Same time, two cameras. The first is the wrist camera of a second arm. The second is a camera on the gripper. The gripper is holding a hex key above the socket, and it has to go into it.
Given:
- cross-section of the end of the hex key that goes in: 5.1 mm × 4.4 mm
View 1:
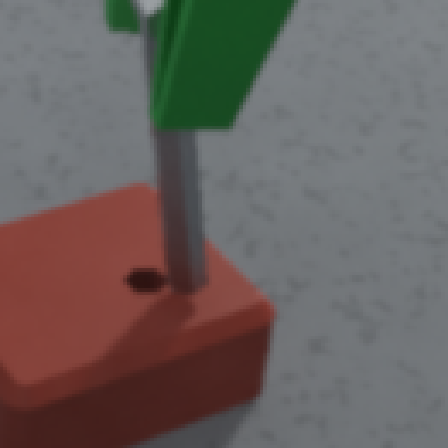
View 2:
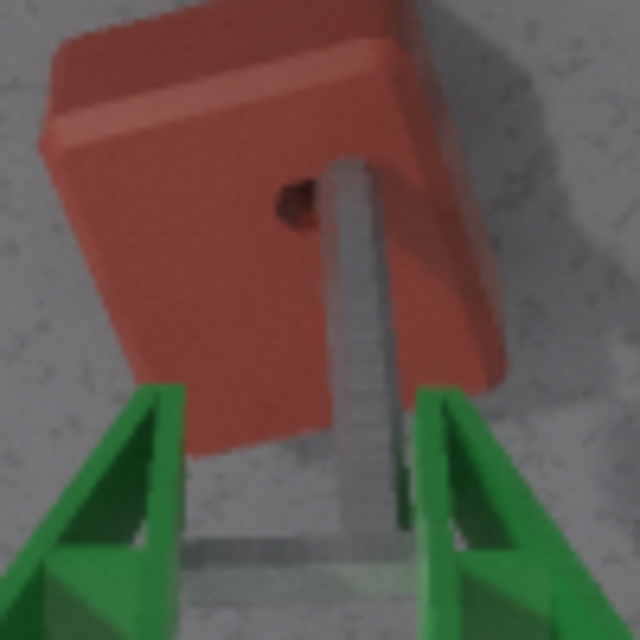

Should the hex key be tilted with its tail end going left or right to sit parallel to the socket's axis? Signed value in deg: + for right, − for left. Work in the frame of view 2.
-3
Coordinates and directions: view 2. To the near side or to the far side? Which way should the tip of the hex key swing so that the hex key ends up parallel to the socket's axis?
far side
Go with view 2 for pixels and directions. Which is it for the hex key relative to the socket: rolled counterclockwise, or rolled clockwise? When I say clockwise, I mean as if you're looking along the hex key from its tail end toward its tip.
clockwise
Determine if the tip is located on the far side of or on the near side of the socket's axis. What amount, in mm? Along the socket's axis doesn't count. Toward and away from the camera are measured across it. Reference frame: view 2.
near side, 4.0 mm
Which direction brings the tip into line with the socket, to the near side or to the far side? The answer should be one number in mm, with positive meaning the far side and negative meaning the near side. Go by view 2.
4.0
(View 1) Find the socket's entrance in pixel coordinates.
(146, 280)
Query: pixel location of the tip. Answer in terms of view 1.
(187, 283)
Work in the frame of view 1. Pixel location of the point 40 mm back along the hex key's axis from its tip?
(161, 5)
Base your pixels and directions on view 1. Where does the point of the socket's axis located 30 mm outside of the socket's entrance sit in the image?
(166, 67)
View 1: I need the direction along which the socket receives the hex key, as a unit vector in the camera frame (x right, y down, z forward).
[-0.06, 0.77, 0.63]
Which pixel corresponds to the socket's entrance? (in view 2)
(306, 206)
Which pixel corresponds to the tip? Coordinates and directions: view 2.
(347, 176)
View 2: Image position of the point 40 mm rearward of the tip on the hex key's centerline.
(381, 571)
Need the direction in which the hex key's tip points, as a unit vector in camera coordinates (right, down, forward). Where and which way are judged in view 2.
[-0.05, -0.72, 0.69]
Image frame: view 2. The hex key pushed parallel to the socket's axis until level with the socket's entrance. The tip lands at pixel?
(347, 164)
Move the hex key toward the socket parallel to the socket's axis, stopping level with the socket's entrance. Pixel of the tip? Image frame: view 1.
(186, 294)
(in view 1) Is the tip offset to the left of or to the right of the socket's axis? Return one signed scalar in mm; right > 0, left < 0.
4.9
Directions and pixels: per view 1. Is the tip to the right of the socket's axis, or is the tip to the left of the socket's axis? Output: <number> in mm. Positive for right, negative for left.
4.9
